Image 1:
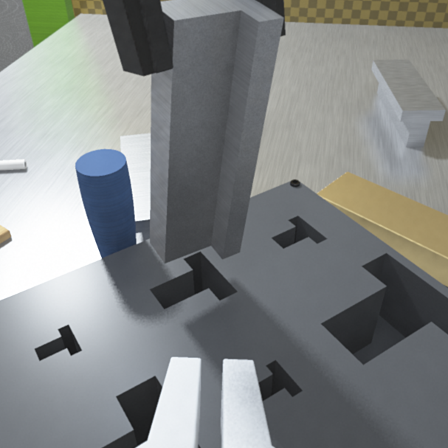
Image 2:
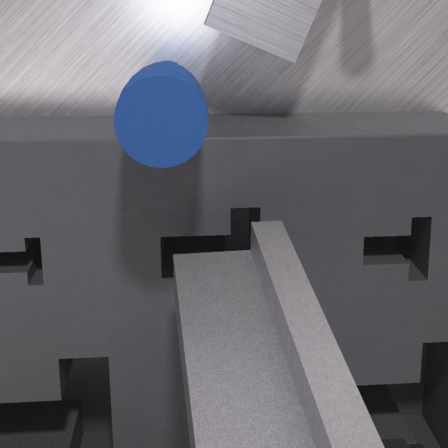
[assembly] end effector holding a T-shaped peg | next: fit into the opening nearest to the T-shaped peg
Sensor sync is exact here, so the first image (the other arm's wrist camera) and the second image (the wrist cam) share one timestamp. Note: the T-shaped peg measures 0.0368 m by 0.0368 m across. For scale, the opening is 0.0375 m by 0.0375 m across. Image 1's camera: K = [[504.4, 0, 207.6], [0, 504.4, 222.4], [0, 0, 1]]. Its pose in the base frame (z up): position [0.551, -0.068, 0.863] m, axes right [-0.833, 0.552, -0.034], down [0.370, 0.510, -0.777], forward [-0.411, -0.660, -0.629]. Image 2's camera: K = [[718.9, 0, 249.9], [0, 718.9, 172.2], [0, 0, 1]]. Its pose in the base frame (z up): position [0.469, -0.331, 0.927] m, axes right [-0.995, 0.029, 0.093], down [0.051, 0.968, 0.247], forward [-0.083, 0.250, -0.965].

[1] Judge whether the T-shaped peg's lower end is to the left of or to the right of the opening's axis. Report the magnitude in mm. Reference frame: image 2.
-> 5 mm right
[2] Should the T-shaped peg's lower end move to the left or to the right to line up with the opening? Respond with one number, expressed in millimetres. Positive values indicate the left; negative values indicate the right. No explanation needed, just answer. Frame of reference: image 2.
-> 5
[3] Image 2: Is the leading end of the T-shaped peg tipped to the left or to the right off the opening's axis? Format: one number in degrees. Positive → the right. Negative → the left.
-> -2.7
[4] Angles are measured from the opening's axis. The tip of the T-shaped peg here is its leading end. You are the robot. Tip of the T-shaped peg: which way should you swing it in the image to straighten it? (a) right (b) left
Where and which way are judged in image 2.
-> a
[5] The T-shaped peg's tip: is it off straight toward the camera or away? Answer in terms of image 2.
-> Toward, by 7.7°.
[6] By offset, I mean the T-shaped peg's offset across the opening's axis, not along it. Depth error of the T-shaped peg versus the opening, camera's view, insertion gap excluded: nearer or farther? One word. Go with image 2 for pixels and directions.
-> nearer
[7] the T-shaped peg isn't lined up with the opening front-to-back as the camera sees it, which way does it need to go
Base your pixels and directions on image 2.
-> back, away from the camera
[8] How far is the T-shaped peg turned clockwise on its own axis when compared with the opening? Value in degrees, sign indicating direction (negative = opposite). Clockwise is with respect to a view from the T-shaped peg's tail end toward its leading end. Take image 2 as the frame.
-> 0.0
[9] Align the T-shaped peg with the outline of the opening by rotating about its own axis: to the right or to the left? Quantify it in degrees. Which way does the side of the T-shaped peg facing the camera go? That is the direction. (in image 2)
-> 0.0 deg
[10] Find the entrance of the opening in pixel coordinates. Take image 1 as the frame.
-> (188, 284)
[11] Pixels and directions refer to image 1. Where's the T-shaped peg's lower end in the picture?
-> (189, 240)
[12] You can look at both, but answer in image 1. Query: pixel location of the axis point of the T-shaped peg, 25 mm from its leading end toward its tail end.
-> (192, 203)
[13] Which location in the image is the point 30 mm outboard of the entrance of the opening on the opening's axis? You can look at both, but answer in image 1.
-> (184, 241)
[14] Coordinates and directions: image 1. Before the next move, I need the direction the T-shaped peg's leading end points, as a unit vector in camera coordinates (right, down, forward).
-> [-0.09, 0.72, 0.68]
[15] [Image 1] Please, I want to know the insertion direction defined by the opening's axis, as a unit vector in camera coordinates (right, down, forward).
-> [0.03, 0.78, 0.63]
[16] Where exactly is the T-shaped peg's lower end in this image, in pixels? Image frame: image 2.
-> (227, 271)
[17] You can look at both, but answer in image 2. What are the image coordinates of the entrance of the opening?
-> (210, 256)
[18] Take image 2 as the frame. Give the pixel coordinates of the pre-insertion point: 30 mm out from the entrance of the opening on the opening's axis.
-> (214, 287)
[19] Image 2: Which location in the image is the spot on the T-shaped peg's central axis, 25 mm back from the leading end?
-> (237, 311)
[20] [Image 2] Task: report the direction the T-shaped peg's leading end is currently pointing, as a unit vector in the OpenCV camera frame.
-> [-0.15, -0.37, 0.92]
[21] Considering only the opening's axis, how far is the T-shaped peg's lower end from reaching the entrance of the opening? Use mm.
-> 25 mm
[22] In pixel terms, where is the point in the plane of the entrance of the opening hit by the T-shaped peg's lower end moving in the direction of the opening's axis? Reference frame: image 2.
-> (223, 246)
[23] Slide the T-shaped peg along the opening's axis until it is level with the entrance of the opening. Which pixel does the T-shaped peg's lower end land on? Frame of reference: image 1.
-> (192, 276)
